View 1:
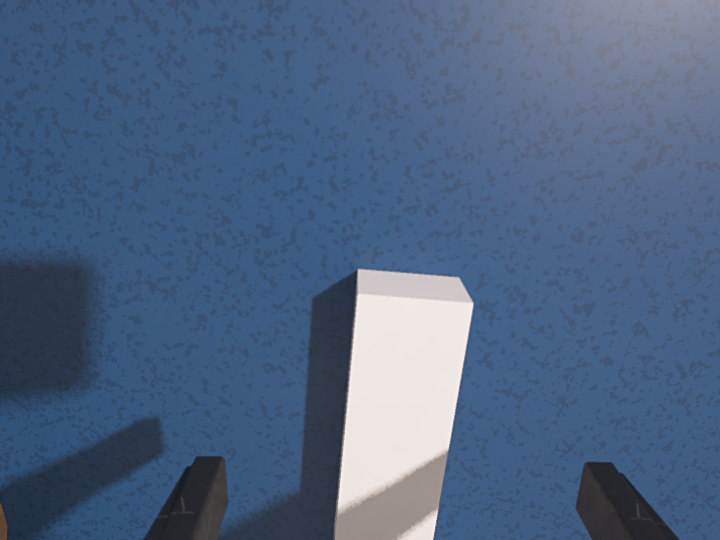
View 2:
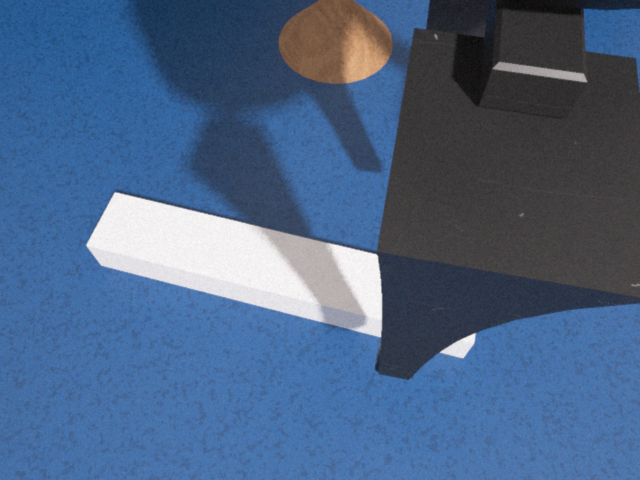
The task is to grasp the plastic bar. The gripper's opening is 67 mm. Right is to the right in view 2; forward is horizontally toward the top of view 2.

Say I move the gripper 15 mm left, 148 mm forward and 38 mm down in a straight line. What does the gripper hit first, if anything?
The wooden cone
